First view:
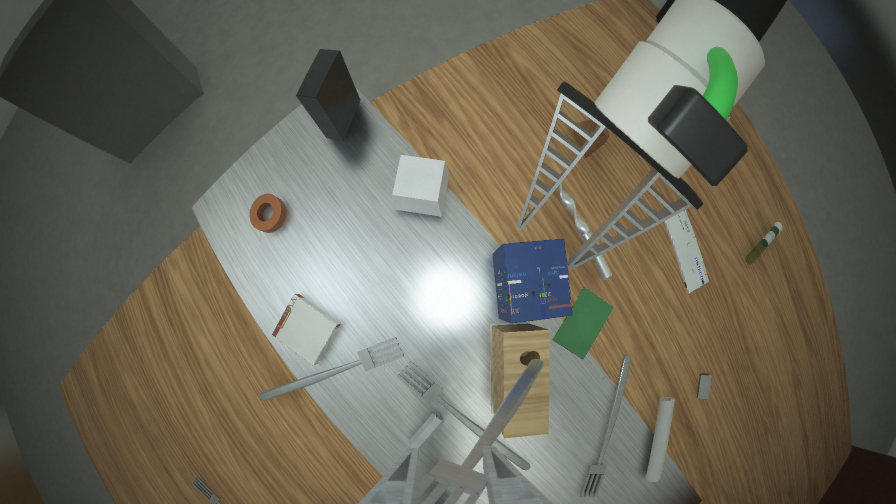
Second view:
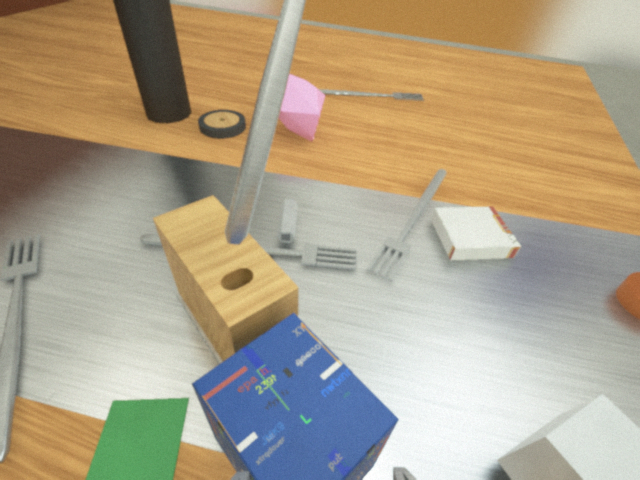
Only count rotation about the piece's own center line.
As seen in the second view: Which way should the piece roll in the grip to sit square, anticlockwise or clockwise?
anticlockwise

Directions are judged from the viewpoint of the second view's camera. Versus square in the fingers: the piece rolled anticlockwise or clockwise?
clockwise

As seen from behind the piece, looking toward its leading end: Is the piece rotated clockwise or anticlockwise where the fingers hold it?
clockwise

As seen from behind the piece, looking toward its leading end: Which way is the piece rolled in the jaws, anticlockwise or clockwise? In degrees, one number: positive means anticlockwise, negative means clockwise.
-9.3
